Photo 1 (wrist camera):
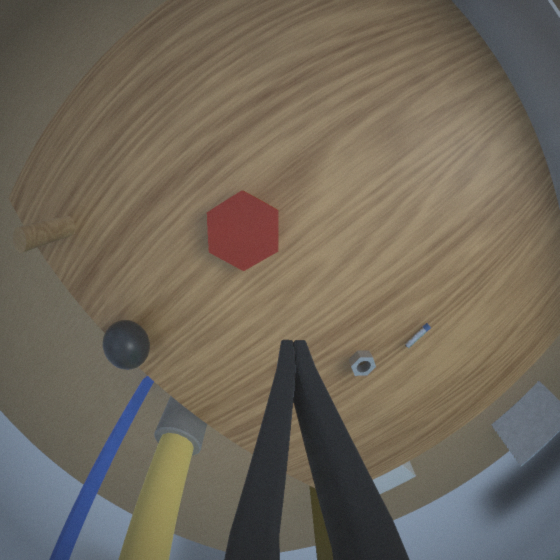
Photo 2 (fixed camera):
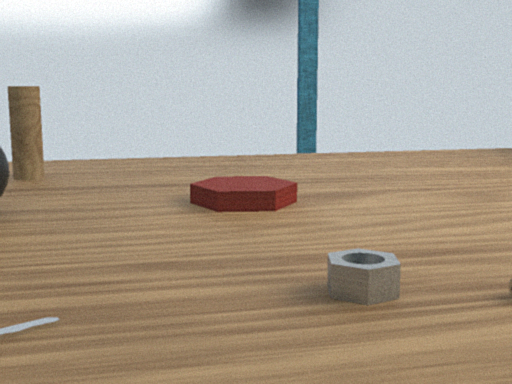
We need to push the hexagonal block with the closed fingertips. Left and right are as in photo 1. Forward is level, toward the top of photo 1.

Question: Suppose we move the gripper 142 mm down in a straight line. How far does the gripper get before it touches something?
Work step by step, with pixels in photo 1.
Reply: Path of the gripper's tip: [292, 359] to [283, 271]
Height above the table: 194 mm to 52 mm
Nothing is in the way.
Answer: All the way
